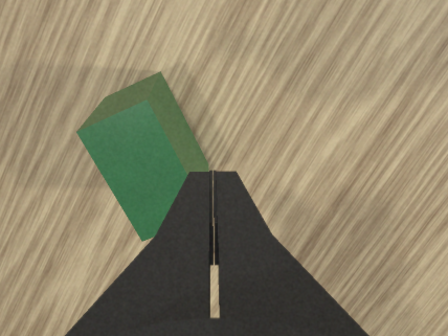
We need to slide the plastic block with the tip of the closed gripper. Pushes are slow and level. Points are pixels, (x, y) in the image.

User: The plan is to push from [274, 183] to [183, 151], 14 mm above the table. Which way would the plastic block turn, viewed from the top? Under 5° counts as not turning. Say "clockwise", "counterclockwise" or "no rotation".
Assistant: clockwise
